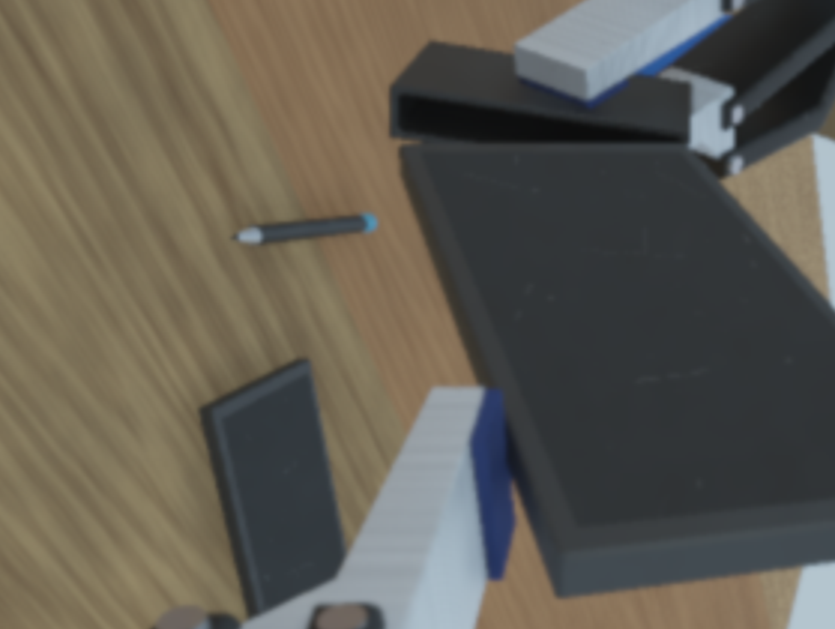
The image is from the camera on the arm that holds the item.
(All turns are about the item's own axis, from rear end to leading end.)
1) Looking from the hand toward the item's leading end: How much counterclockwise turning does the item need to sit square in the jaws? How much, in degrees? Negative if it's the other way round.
8
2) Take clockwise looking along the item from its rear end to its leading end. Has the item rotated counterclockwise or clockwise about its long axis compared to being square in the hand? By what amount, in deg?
8° clockwise
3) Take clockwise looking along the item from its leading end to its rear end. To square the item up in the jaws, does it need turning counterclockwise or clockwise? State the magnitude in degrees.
8° clockwise
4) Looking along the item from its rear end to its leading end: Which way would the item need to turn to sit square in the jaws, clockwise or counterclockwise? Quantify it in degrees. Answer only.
8° counterclockwise
